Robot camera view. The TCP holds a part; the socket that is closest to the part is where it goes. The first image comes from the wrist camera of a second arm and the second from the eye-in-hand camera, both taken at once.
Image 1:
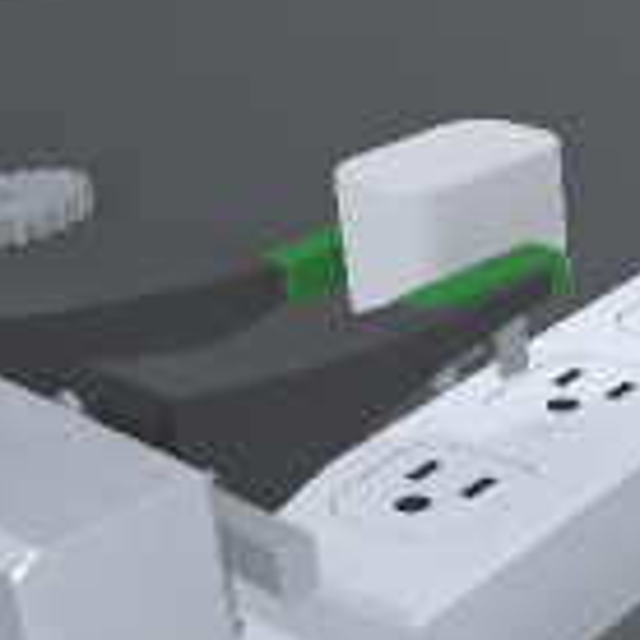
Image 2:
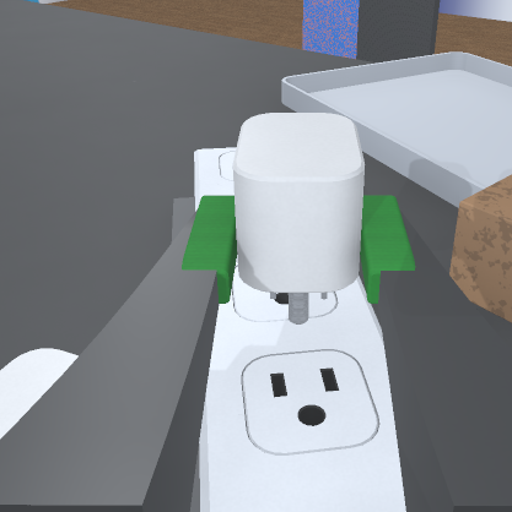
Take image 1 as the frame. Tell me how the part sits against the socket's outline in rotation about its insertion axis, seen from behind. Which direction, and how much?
Clockwise, 9 degrees
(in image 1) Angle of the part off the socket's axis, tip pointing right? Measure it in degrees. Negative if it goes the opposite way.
0
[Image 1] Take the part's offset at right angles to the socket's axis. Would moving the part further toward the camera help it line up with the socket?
Yes
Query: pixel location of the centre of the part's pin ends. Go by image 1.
(469, 375)
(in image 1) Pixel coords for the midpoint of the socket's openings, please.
(433, 490)
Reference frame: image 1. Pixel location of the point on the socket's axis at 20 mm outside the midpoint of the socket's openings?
(423, 391)
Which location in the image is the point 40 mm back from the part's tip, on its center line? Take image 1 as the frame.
(449, 169)
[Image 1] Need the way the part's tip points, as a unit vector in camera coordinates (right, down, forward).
[0.11, 0.83, 0.55]
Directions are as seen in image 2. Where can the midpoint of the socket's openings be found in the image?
(307, 396)
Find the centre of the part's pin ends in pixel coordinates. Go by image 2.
(298, 304)
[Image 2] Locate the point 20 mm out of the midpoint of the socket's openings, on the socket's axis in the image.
(308, 331)
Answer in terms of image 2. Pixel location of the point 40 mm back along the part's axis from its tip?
(298, 154)
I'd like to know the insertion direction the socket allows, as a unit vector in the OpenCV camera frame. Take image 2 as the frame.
[-0.01, 0.88, 0.47]
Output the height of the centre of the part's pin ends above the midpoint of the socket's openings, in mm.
17.5 mm
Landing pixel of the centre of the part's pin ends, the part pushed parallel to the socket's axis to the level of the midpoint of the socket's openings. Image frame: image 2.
(298, 359)
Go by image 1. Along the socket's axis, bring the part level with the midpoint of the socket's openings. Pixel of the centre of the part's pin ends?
(477, 460)
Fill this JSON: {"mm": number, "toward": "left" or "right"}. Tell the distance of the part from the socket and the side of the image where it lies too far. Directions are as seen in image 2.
{"mm": 2.5, "toward": "left"}
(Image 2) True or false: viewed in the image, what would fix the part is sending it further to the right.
True
